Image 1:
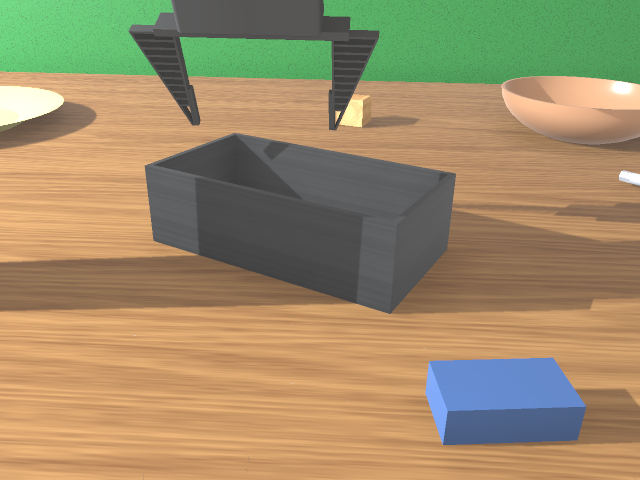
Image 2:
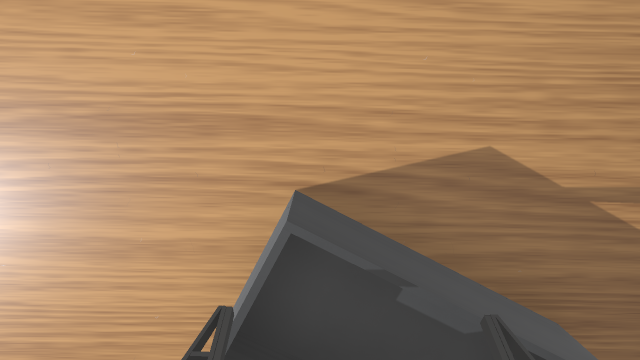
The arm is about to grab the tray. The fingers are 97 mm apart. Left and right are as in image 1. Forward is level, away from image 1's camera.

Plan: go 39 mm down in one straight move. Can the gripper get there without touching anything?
No
